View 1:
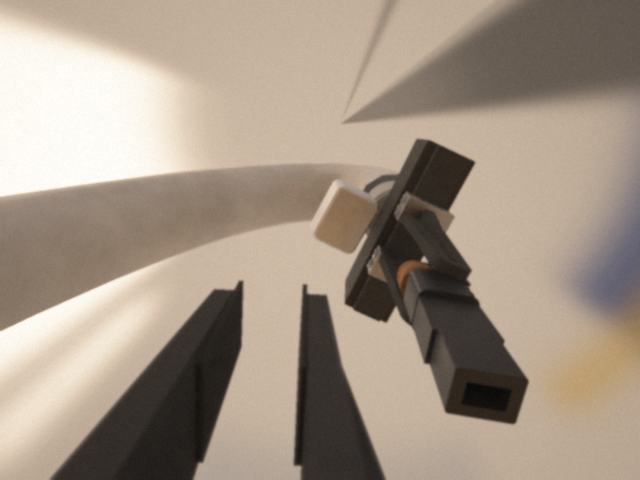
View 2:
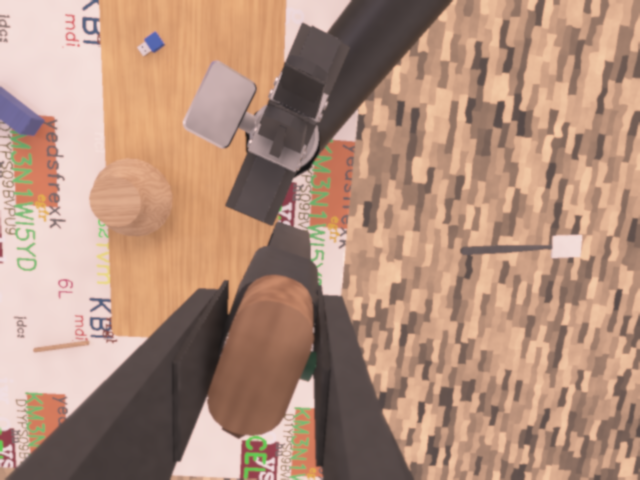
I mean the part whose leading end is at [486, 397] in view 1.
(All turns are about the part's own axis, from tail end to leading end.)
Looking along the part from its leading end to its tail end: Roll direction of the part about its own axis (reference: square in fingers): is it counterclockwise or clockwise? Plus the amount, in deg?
17° counterclockwise

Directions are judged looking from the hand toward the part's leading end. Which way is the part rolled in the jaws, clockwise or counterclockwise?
Clockwise
